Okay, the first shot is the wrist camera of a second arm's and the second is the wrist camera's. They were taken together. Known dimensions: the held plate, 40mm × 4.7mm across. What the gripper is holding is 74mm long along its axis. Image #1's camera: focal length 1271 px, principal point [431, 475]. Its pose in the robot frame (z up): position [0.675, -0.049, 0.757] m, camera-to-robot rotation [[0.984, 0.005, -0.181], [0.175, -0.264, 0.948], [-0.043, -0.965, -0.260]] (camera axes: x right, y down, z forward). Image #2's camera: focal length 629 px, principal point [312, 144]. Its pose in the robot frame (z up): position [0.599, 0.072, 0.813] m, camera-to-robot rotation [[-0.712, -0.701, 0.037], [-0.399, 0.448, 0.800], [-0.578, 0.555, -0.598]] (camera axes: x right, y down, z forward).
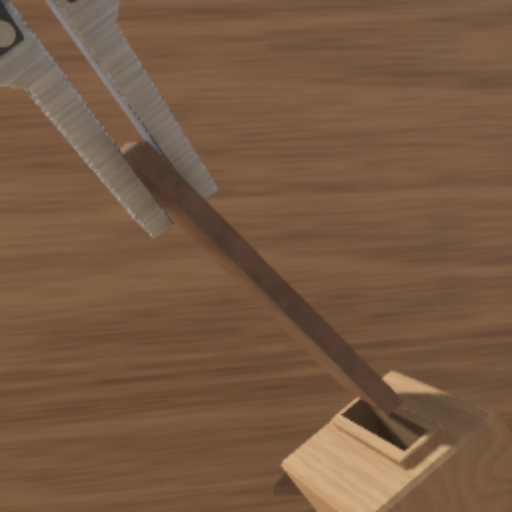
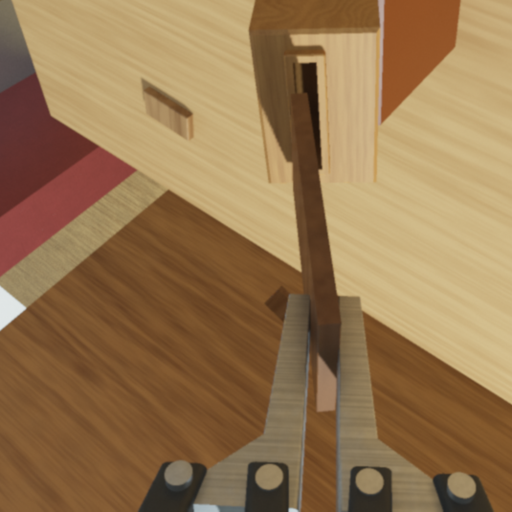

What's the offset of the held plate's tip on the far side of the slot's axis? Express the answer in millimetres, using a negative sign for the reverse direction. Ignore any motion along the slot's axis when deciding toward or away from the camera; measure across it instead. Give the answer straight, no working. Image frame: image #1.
5.6
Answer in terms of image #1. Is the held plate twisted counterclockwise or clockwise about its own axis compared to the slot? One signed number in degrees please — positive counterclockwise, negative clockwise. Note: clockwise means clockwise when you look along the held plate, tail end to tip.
-3.1
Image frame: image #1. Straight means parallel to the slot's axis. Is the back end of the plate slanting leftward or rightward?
It slants leftward.
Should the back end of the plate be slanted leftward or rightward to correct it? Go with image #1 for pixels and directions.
It should be slanted rightward.
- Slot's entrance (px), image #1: [382, 422]
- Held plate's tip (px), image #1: [371, 393]
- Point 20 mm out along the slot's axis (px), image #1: [331, 353]
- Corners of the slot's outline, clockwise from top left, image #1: [340, 415], [362, 396], [429, 430], [404, 451]
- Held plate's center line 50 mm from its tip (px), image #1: [212, 234]
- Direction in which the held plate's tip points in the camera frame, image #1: [0.66, 0.65, 0.39]
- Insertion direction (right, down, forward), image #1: [0.54, 0.73, 0.41]
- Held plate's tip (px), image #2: [299, 143]
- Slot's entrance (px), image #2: [308, 120]
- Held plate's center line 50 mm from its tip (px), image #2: [316, 280]
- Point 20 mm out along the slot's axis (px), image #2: [305, 164]
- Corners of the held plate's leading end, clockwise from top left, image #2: [290, 93], [307, 92], [307, 187], [292, 188]
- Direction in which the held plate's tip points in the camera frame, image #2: [-0.10, -0.68, 0.72]
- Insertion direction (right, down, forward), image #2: [0.04, -0.66, 0.75]
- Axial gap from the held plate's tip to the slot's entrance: 5.2 mm
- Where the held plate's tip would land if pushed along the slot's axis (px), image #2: [300, 133]
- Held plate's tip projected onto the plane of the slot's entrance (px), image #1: [383, 410]
